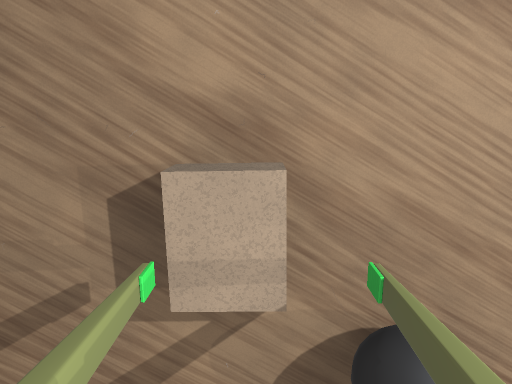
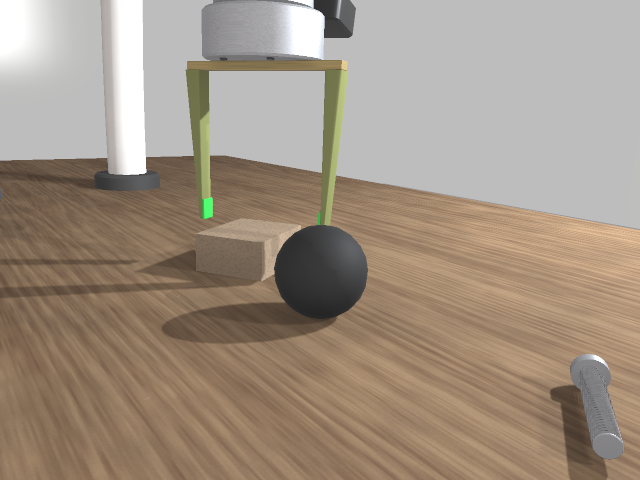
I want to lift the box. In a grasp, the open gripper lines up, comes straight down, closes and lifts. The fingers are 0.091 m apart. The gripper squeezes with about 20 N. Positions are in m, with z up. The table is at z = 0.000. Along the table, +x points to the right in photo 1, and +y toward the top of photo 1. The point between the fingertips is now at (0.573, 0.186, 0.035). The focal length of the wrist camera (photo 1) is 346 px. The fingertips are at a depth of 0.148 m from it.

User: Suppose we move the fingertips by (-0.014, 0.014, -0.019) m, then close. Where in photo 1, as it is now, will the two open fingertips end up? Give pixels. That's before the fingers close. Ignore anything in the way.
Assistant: (136, 228) and (328, 228)

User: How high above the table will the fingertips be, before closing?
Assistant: 0.016 m

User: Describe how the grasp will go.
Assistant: It's held firmly, and lifts cleanly.

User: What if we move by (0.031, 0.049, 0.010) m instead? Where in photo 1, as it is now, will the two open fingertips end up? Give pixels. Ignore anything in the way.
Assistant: (223, 162) and (470, 161)

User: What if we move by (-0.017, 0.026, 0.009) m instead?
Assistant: (100, 220) and (334, 220)

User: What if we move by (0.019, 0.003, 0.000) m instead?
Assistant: (197, 266) and (411, 266)

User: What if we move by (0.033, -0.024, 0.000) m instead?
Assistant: (233, 323) and (440, 324)

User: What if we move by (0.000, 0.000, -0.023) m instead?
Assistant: (168, 252) and (353, 253)
